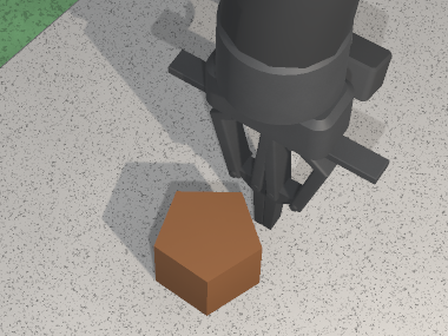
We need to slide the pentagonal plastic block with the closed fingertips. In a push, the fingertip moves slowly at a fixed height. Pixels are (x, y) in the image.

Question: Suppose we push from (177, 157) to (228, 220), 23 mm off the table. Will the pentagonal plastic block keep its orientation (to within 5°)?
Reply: No

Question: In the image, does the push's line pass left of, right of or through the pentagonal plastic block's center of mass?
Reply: Right of it

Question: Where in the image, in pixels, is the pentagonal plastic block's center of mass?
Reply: (208, 249)
